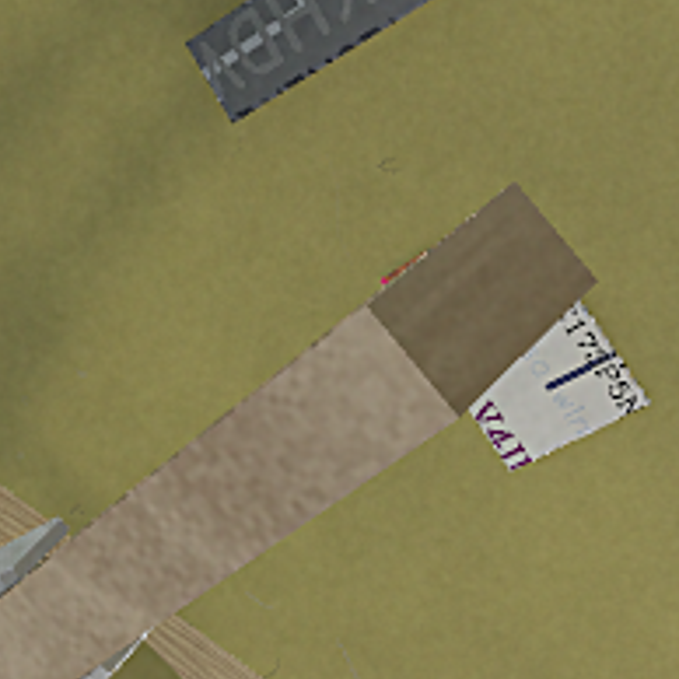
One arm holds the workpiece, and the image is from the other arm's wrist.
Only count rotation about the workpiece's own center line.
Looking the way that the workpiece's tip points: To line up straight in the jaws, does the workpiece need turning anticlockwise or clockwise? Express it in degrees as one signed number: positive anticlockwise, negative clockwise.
-4
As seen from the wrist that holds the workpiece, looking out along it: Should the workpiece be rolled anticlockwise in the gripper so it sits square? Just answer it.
No
